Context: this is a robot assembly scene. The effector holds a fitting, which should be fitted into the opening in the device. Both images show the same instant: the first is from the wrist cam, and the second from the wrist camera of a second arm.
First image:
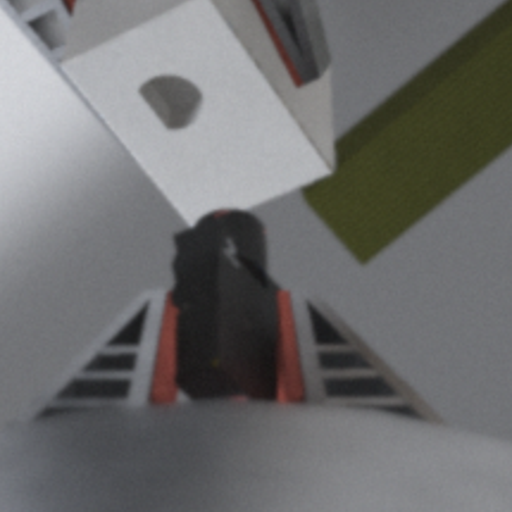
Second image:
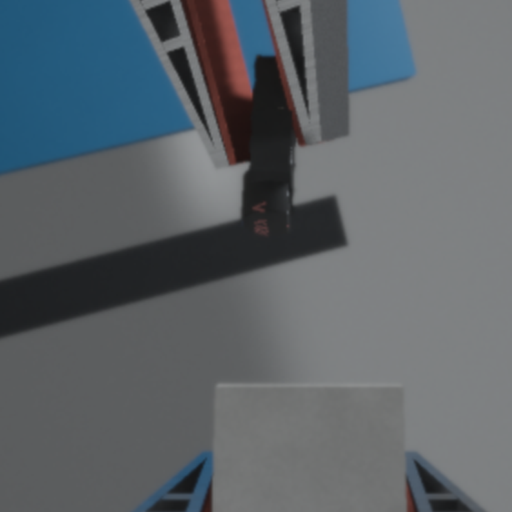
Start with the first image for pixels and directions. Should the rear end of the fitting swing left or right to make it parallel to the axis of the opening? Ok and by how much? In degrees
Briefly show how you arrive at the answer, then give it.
Leading end at (229, 232)
20 mm back along its center line: (229, 355)
If it were straight, that would be at (223, 343)
The difference has a component of 7.1 px right
At about 8.18 px/mm, that's 7.1 / 8.18 = 0.9 mm
Its rear end leans asin(0.9 / 20) = 3° that way, so its leading end points left
Answer: Left, 3°
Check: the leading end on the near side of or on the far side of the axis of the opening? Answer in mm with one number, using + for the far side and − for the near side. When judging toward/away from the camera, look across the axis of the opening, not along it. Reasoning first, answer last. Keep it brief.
The first image: leading end at (229, 232), opening at (169, 102)
The second image: leading end at (270, 223), opening at (324, 395)
Let g be the gap along the axis, d the offset away from the first image's camera, and s the offset to the right in the first image
s ≈ 10.1 mm
In the first image it looks 16.3 mm out along the axis: 0.6 g + 0.8 d - 0.04 s = 16.3
In the second image it looks 28.5 mm out along the axis: 0.99 g - 0.1 d - 0.07 s = 28.5
Solving: g = 29.4 mm, d = -1.2 mm
Answer: -1.2
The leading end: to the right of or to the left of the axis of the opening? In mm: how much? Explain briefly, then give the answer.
Leading end at (229, 232), opening at (169, 102)
Gap along the axis ≈ 29.4 mm
Pushed straight in, it lands at (235, 102)
Its miss has a component of 65.5 px right
Scale that way ≈ 6.5 px/mm
Offset = 65.5 / 6.5 = 10.1 mm
Answer: Right, 10.1 mm
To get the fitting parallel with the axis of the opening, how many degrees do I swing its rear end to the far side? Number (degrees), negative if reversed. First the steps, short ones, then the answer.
If it were straight, the fitting would be seen about 42° from end-on
It's seen about 49° from end-on
Its rear end leans 49 - 42 = 7° to the far side, so its leading end points to the near side
Answer: -7
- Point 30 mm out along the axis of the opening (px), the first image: (153, 235)
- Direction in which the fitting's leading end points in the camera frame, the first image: [-0.01, -0.68, 0.74]
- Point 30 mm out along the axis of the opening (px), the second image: (324, 210)
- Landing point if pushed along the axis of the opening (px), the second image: (269, 399)
